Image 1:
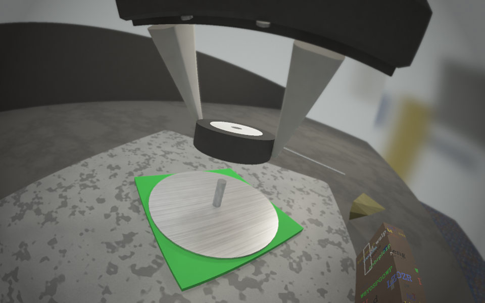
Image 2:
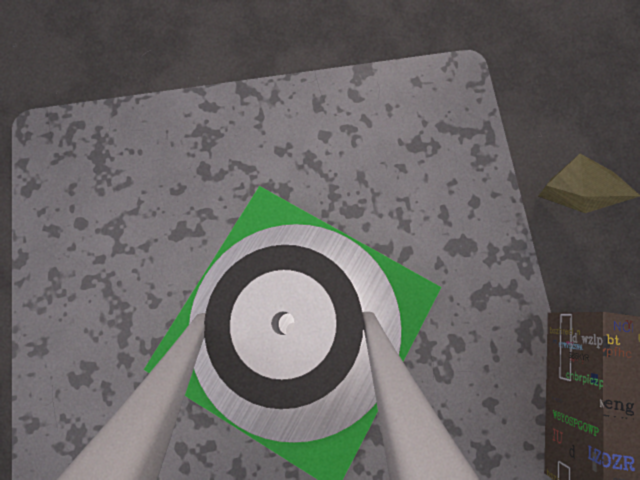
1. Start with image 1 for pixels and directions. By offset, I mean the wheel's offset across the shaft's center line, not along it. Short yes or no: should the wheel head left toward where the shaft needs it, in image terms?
Yes
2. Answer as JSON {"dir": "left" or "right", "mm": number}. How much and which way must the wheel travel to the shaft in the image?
{"dir": "left", "mm": 1}
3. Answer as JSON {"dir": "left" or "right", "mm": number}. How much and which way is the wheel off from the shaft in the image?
{"dir": "right", "mm": 1}
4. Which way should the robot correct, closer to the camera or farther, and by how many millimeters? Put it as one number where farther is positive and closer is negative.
-3 mm
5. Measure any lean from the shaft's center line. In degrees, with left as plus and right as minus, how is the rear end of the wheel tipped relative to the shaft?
+3°
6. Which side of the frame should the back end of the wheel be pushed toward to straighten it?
Right
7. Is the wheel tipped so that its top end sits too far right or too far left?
left
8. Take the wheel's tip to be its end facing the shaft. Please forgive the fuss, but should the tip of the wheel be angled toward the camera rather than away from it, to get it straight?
No
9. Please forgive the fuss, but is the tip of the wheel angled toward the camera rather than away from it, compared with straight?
Yes
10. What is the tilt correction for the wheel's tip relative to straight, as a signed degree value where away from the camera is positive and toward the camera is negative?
+3°
